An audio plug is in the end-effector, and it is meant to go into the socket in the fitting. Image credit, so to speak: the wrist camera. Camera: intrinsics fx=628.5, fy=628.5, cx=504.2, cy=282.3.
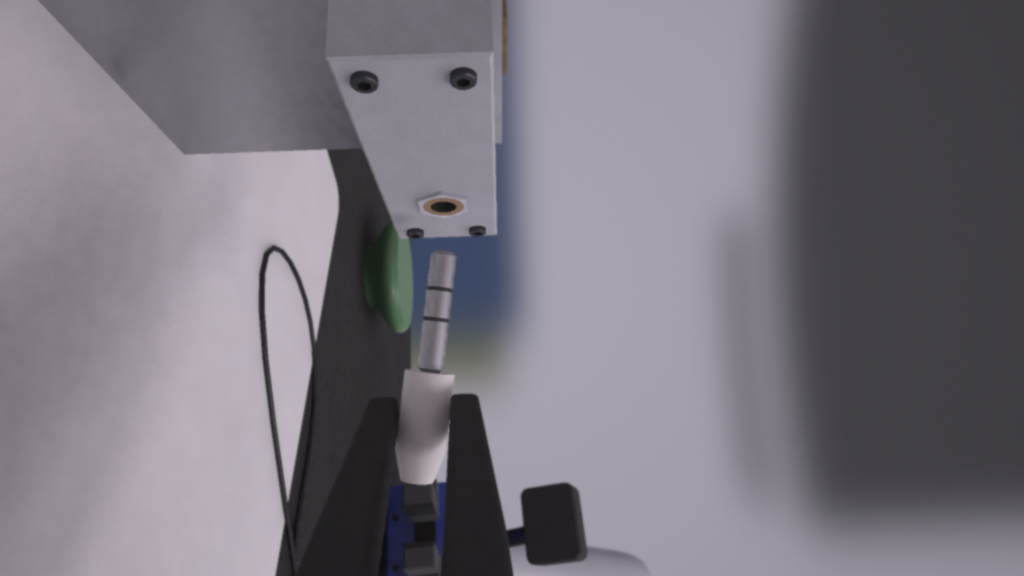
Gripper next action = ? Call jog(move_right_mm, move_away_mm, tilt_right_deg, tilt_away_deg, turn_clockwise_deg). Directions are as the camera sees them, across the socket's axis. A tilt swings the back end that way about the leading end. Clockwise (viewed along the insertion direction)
jog(0.0, 0.1, 8, -13, 0)
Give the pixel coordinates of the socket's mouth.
x=443, y=207
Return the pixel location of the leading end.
x=444, y=252
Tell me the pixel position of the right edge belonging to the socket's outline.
x=456, y=206
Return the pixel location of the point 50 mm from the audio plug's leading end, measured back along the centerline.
x=420, y=454
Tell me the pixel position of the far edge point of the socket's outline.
x=443, y=212
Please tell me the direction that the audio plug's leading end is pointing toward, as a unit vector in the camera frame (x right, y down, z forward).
[0.11, -0.99, 0.09]
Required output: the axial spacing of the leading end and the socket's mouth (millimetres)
12.4 mm
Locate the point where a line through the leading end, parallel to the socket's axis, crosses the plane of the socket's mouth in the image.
x=443, y=206
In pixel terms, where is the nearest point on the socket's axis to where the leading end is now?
x=444, y=252
